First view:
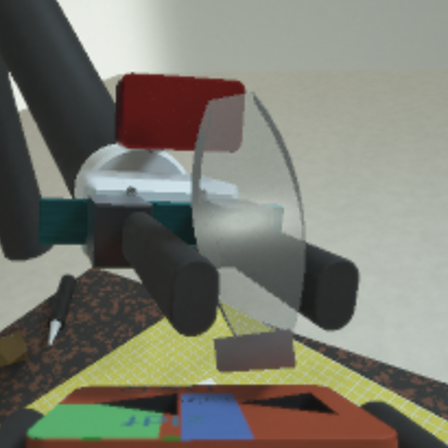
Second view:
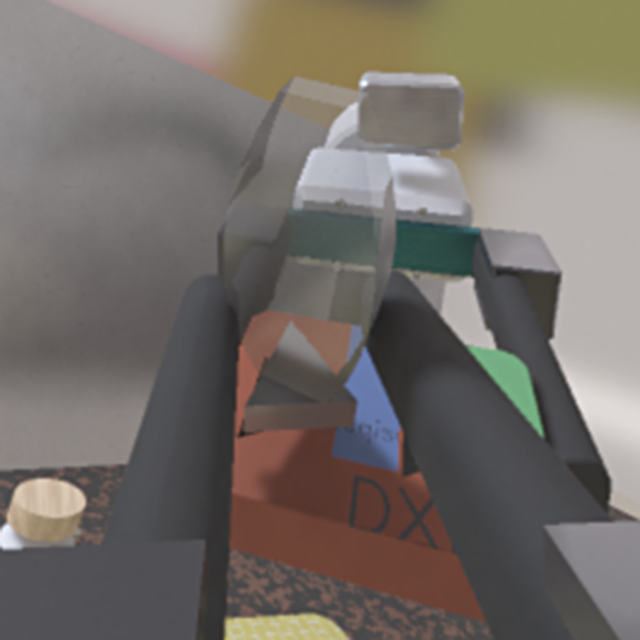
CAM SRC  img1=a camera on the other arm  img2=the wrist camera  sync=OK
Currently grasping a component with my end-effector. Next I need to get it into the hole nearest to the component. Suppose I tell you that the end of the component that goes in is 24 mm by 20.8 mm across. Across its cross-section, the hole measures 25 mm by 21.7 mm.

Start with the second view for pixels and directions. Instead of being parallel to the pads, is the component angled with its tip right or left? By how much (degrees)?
left, 2.2°
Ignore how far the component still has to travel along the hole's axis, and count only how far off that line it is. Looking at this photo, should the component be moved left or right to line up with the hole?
It should be moved left.
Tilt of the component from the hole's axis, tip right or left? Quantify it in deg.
left, 2.9°
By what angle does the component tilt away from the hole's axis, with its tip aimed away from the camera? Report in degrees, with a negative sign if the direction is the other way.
+8.7
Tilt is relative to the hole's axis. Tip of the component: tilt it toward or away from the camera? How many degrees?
Toward, 8.7°
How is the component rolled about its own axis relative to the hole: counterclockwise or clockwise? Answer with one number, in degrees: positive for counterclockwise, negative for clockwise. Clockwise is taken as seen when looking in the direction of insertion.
-11.1
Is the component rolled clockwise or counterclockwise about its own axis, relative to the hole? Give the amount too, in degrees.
clockwise, 11.1°
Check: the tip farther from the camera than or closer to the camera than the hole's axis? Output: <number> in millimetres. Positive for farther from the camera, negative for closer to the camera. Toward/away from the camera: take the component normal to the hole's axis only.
-7
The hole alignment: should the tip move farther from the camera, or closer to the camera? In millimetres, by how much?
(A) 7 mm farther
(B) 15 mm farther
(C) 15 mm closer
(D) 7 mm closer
A
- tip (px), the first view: [269, 368]
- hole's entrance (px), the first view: [294, 402]
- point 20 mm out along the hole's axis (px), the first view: [290, 321]
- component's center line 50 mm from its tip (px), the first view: [244, 190]
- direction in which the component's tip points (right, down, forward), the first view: [0.09, 0.97, -0.24]
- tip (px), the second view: [295, 400]
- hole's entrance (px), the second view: [280, 399]
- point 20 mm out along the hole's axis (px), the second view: [280, 332]
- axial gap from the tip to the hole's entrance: 7 mm
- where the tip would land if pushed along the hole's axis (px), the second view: [295, 425]
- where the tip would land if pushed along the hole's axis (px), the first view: [270, 397]
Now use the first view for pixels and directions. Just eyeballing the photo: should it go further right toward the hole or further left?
It should go further right.
